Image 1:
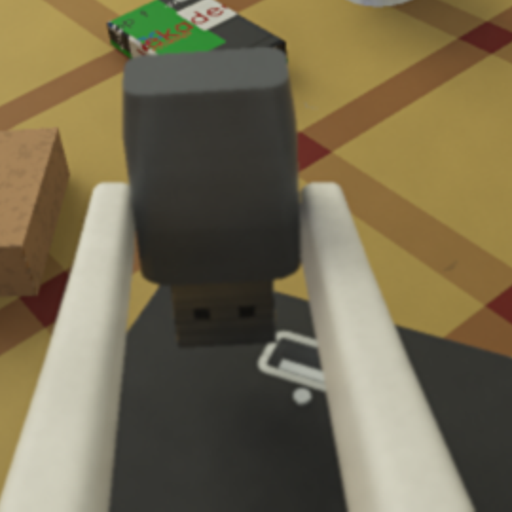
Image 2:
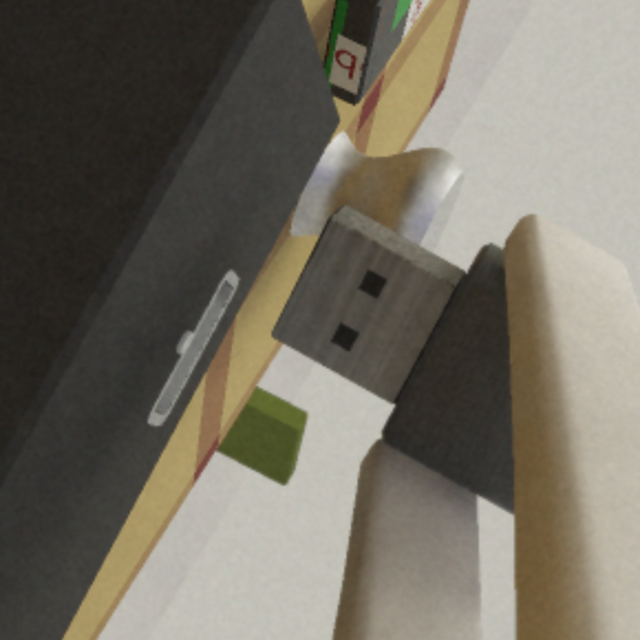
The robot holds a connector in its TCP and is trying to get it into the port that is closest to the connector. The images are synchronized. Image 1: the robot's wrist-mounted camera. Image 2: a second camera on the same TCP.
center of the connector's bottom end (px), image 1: [226, 333]
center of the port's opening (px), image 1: [318, 364]
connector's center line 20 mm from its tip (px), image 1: [216, 205]
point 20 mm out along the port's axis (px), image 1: [306, 246]
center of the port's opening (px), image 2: [194, 348]
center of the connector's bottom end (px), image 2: [306, 269]
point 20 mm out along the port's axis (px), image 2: [402, 455]
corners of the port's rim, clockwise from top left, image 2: [224, 279], [233, 287], [164, 416], [152, 412]
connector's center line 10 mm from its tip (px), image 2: [410, 327]
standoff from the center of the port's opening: 6.1 mm
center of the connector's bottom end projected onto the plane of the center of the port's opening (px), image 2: [242, 237]
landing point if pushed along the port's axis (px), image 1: [232, 367]
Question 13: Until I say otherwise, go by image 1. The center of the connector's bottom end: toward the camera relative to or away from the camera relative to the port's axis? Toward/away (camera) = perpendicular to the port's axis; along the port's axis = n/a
away
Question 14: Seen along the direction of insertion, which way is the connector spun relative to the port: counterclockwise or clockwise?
It's spun counterclockwise.
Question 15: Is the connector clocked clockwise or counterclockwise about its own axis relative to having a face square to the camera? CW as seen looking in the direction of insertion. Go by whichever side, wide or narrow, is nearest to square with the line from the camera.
clockwise
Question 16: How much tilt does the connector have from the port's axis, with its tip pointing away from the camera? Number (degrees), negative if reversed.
-2
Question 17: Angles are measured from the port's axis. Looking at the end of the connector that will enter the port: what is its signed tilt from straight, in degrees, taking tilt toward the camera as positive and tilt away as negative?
2°
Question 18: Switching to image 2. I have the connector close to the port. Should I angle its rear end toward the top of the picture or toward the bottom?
Top
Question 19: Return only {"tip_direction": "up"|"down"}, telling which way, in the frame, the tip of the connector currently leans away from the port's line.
{"tip_direction": "up"}
